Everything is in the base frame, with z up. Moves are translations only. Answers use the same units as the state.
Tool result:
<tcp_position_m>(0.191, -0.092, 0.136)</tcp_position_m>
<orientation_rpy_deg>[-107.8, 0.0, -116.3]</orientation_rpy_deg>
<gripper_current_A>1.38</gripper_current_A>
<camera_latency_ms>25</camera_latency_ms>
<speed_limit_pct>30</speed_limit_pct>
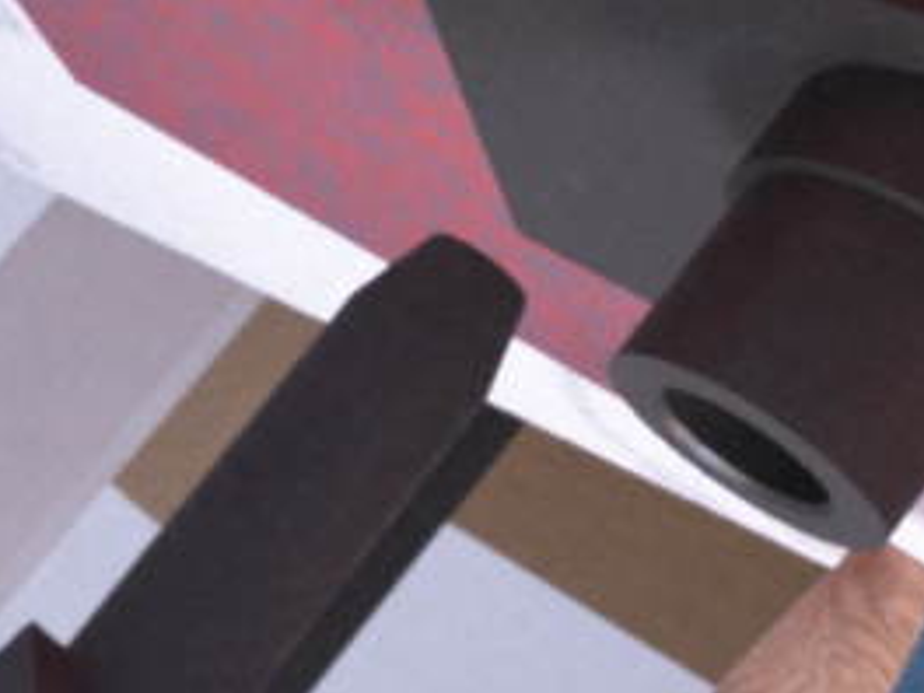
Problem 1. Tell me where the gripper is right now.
(0.191, -0.092, 0.136)
